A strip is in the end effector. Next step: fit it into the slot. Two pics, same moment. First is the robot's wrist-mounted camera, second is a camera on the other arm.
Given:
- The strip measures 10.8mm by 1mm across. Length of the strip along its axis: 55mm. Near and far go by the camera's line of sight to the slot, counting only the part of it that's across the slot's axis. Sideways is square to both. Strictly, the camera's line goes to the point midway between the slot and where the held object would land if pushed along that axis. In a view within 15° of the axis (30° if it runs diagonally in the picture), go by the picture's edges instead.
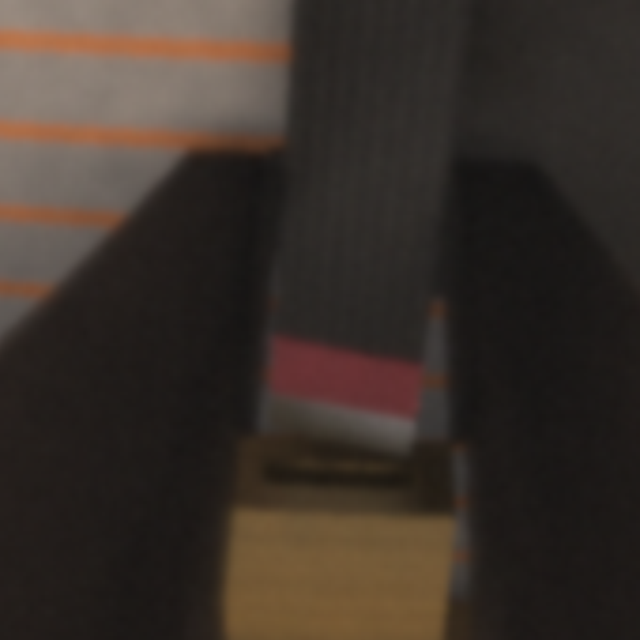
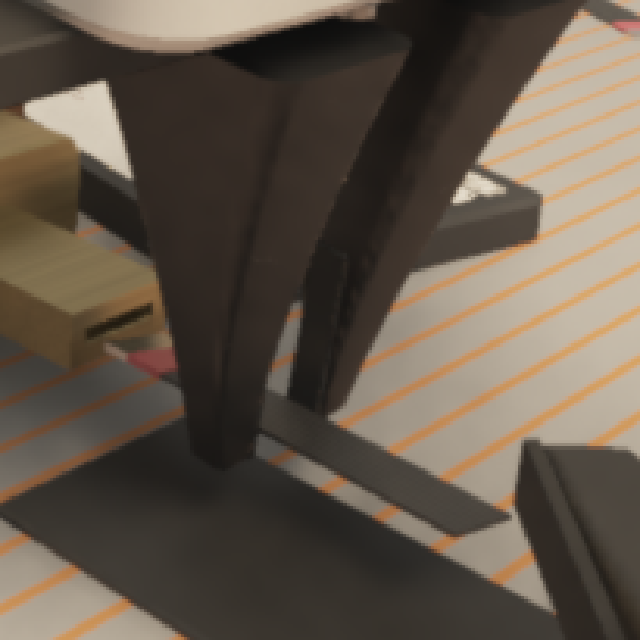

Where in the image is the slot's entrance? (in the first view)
[338, 475]
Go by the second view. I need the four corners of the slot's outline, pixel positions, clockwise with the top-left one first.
[88, 329], [151, 303], [150, 316], [87, 342]
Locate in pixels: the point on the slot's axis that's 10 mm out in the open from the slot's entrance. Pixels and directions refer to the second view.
[176, 350]
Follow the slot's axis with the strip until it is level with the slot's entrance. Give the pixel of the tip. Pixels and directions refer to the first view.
[339, 460]
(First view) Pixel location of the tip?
[340, 437]
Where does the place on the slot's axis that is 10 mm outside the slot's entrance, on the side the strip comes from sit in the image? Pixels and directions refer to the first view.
[341, 388]
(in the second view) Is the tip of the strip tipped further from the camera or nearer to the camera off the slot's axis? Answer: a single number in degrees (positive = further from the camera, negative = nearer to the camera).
2
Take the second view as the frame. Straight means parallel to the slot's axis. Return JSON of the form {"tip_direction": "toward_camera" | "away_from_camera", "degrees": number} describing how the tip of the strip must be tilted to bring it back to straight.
{"tip_direction": "toward_camera", "degrees": 2}
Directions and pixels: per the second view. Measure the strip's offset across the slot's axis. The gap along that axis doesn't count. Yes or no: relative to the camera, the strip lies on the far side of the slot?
Yes
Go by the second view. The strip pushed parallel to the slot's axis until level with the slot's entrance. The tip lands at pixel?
[119, 333]
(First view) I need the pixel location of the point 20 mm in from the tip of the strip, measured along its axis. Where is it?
[358, 245]
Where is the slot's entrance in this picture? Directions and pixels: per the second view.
[119, 322]
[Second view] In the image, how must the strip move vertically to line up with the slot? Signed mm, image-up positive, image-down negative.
+1.3 mm
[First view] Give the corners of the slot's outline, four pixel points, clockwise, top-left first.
[263, 462], [415, 468], [415, 487], [261, 481]
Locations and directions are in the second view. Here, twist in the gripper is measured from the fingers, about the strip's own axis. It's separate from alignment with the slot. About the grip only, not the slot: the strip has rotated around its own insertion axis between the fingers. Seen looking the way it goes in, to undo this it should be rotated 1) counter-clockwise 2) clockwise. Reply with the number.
1
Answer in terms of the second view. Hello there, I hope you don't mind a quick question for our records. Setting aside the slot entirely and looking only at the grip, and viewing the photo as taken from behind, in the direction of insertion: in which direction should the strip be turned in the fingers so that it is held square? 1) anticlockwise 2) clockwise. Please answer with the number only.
1
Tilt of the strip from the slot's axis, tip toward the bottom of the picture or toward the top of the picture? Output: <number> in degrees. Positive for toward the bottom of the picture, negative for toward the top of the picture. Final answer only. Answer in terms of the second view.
-1
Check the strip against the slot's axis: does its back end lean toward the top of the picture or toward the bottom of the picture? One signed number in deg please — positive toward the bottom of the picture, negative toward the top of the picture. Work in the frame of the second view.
1
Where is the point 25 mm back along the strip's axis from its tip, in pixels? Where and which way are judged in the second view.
[279, 417]
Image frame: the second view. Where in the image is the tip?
[134, 341]
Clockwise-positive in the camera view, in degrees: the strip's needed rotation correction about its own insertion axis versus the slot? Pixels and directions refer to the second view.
-10°
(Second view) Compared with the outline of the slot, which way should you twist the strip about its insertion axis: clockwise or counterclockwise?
Twist it counterclockwise.
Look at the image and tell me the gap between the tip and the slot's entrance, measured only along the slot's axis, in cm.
0.28 cm
